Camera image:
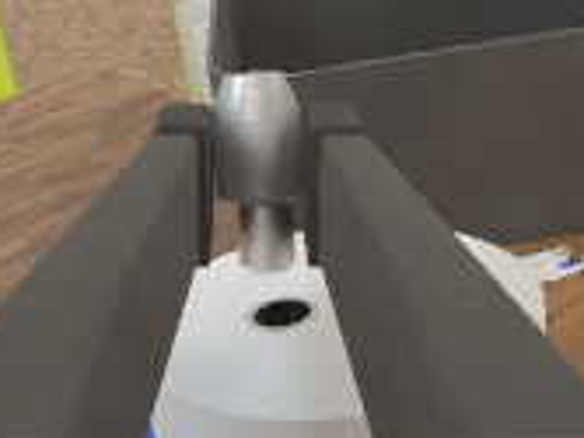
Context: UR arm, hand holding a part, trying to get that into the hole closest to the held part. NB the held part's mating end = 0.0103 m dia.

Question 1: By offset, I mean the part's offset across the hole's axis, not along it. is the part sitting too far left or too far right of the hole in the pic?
too far left
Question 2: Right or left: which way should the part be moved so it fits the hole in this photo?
right
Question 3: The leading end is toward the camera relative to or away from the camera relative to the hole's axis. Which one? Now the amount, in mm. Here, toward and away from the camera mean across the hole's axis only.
toward, 6.6 mm
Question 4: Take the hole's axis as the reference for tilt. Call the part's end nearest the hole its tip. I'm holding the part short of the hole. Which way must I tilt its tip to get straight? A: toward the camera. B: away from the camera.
B
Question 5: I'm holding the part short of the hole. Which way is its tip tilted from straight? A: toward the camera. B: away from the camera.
A
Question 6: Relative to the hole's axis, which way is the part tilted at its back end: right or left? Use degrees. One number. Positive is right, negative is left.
4
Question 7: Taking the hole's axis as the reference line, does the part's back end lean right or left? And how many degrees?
right, 4°
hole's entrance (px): [282, 313]
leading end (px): [268, 268]
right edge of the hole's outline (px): [311, 309]
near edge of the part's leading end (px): [269, 274]
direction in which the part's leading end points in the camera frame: [0.08, 0.98, 0.16]
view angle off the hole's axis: 63°
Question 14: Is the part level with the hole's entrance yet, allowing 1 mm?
no
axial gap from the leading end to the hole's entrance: 12.5 mm
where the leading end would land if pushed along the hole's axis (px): [278, 330]
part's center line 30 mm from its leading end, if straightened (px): [244, 108]
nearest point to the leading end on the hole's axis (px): [273, 253]
